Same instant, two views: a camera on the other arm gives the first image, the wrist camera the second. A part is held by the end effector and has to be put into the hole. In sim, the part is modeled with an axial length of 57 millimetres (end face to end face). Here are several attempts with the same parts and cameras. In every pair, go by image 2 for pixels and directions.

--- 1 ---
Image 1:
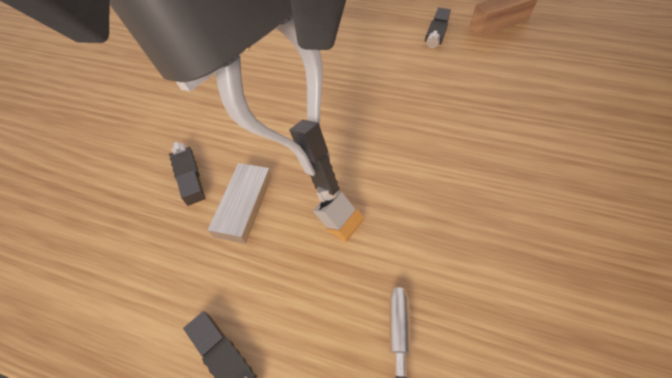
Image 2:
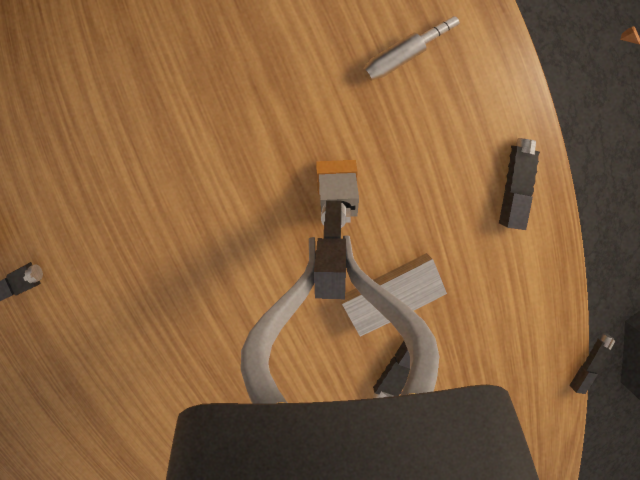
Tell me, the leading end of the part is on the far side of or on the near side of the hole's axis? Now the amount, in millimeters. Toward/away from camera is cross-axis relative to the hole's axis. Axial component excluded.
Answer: Near side, 3.9 mm
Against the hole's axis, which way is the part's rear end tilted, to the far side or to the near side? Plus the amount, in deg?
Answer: Near side, 22 degrees
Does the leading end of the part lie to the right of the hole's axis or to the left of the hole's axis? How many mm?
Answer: Left, 3.0 mm
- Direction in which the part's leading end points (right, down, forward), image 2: [0.06, -0.60, 0.80]
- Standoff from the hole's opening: 3.9 mm

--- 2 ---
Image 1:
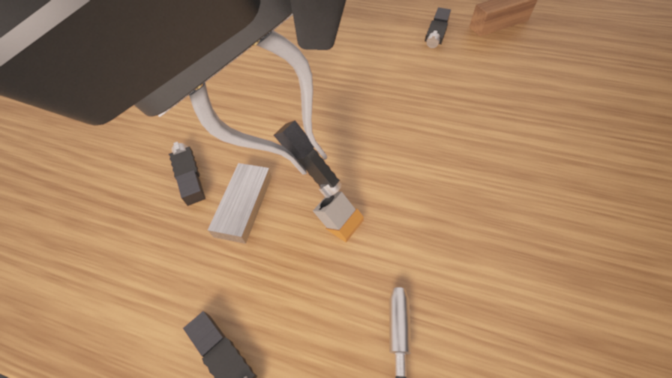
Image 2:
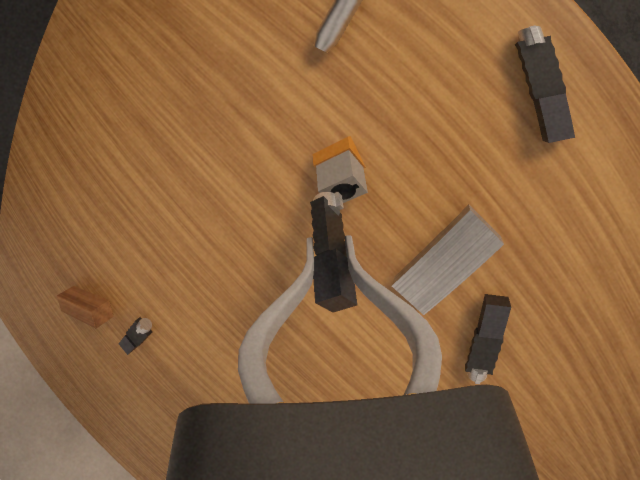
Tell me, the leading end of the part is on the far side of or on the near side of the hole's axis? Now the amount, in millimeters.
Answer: Far side, 0.4 mm
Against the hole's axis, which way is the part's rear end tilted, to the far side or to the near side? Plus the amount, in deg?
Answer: 0 degrees
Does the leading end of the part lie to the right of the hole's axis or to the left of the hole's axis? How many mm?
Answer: Left, 9.3 mm
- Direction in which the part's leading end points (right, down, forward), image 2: [-0.08, -0.84, 0.54]
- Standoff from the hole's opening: 3.4 mm

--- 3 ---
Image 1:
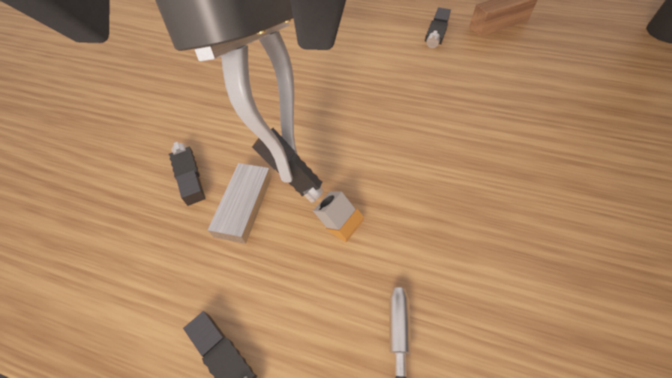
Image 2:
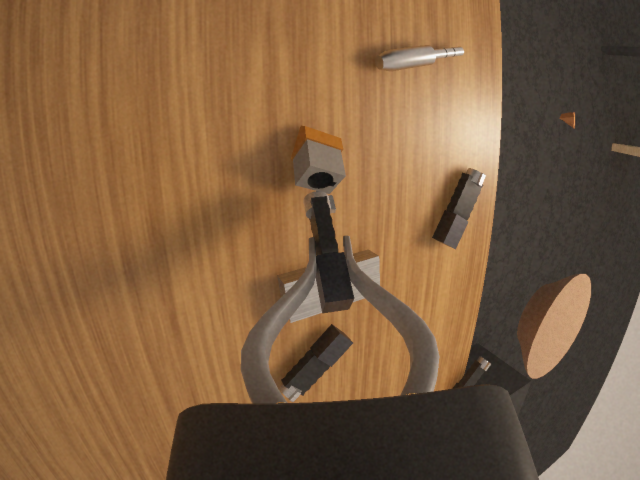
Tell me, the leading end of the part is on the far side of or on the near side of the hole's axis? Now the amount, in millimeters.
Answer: Far side, 5.1 mm
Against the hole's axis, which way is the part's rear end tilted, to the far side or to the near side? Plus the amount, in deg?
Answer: Far side, 3 degrees
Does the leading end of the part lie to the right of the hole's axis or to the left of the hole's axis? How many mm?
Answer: Left, 3.5 mm
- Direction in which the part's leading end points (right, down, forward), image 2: [-0.17, -0.87, 0.46]
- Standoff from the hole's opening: 6.8 mm
